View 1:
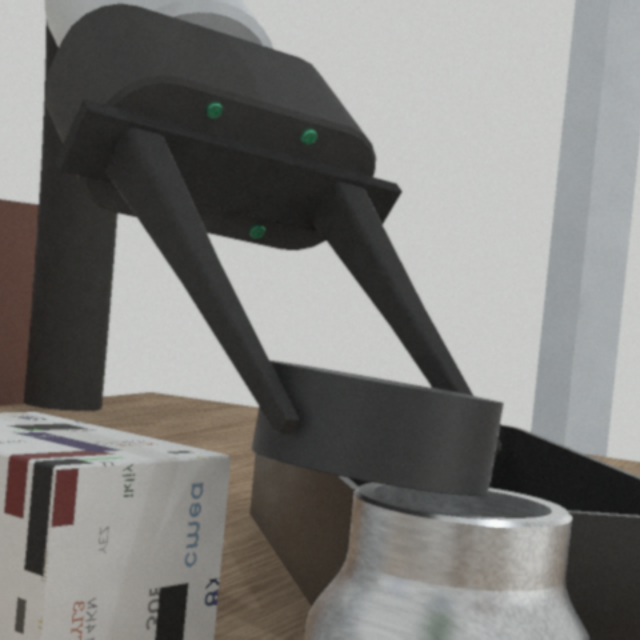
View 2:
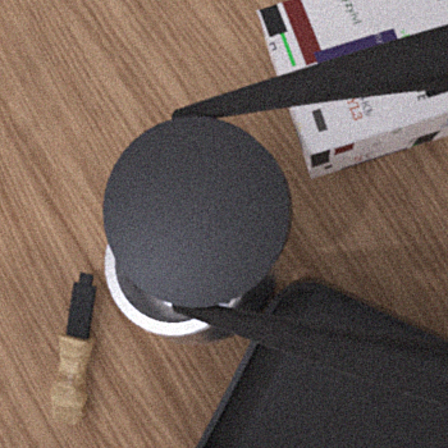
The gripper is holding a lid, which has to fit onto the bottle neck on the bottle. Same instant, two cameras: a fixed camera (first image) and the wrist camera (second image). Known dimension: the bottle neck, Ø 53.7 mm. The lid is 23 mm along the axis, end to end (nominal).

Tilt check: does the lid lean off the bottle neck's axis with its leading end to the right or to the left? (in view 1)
Left

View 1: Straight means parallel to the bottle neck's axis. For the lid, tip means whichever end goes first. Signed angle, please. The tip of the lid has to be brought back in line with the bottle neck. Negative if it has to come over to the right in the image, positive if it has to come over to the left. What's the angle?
-4°

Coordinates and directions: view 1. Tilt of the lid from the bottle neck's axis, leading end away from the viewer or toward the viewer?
Toward

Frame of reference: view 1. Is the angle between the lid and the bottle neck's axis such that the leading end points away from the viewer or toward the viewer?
Toward

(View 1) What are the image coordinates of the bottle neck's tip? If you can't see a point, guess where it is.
(462, 500)

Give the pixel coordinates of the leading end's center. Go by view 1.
(368, 470)

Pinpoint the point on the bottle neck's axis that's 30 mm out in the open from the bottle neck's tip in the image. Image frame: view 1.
(474, 379)

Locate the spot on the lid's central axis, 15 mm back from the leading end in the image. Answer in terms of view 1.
(379, 411)

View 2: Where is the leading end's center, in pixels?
(207, 210)

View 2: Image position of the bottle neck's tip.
(170, 263)

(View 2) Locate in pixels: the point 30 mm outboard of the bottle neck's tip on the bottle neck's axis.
(143, 264)

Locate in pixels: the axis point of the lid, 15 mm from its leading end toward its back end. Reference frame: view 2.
(197, 211)

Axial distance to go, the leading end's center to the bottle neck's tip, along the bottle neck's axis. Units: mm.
5 mm

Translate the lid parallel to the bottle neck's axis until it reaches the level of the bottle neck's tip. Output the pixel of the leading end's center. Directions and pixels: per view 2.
(210, 211)

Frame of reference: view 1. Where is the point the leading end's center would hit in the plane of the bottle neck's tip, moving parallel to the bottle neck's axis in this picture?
(366, 489)
